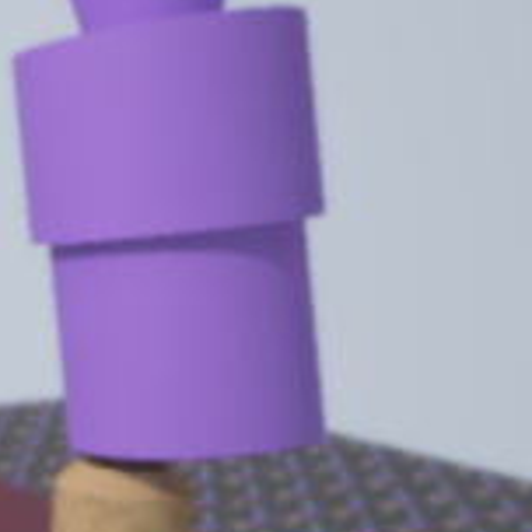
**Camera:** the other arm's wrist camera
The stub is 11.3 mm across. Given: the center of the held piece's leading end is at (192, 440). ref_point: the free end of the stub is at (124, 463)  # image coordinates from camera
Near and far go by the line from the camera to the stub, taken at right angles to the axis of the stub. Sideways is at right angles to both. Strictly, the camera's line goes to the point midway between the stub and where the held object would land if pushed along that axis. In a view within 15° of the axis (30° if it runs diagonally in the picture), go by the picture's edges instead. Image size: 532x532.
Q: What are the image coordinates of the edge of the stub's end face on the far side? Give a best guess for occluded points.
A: (125, 455)
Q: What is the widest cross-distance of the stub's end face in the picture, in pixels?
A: 90
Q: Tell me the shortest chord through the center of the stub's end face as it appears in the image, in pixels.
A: 16
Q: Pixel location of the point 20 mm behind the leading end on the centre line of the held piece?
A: (170, 212)
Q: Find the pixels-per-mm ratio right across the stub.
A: 12.5
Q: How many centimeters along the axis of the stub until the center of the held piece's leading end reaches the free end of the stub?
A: 0.22 cm
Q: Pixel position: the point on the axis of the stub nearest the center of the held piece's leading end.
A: (125, 438)
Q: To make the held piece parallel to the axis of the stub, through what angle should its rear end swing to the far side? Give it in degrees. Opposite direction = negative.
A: -1
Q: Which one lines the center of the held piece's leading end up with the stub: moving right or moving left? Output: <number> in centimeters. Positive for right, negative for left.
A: -0.53
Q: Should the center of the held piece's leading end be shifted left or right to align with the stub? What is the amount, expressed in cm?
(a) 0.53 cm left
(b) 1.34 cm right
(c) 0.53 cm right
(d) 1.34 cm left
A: a
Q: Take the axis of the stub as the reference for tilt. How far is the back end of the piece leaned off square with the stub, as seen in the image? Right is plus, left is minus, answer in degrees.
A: -7°
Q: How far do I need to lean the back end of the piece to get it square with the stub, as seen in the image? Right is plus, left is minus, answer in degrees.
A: 7°
